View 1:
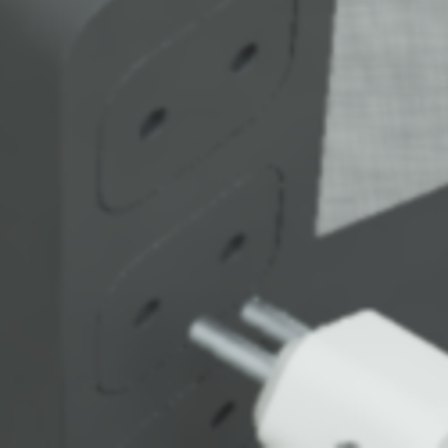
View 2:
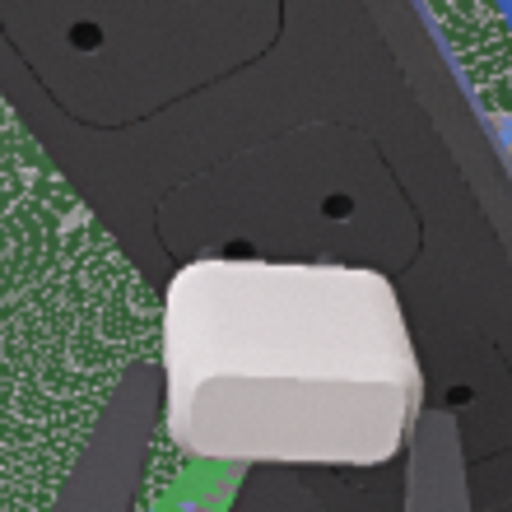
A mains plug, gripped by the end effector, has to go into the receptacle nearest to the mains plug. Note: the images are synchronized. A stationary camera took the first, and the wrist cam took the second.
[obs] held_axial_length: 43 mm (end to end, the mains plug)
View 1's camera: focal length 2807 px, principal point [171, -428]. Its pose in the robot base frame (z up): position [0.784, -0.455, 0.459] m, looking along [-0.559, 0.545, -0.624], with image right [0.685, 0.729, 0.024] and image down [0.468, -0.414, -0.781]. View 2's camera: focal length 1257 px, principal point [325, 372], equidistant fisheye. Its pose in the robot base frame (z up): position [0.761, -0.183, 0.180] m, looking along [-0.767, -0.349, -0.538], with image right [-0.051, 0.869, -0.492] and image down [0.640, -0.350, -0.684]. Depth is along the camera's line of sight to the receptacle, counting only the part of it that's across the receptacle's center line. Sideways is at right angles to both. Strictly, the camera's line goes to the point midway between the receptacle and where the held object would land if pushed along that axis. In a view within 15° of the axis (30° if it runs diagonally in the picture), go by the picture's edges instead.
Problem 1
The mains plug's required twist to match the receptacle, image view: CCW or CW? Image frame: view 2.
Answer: CCW
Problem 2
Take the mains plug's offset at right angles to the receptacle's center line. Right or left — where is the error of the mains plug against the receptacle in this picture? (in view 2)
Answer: Left
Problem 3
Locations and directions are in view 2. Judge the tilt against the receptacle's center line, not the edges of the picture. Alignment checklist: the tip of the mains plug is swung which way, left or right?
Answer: left
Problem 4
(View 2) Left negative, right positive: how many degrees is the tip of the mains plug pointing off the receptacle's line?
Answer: -9°
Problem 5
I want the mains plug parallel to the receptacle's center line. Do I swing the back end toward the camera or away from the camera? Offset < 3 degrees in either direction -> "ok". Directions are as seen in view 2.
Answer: Away
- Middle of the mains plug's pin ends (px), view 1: [221, 316]
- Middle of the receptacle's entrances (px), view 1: [190, 281]
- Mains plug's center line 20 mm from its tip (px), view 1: [326, 381]
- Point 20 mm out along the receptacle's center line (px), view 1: [278, 358]
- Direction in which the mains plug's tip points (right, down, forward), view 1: [-0.81, -0.38, 0.44]
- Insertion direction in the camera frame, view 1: [-0.68, -0.47, 0.56]
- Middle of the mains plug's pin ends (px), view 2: [269, 259]
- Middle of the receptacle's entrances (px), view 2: [288, 230]
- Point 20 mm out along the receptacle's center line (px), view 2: [279, 302]
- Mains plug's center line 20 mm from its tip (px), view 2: [281, 326]
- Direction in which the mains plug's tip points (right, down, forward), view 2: [-0.12, -0.56, 0.82]
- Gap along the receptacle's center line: 9 mm
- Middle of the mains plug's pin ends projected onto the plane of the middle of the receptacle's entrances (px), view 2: [274, 229]
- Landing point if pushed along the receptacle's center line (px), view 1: [182, 282]
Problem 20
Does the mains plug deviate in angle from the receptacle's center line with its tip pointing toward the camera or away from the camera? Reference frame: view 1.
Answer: Toward
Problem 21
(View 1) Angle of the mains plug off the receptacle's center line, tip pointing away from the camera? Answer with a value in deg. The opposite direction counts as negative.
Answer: -6
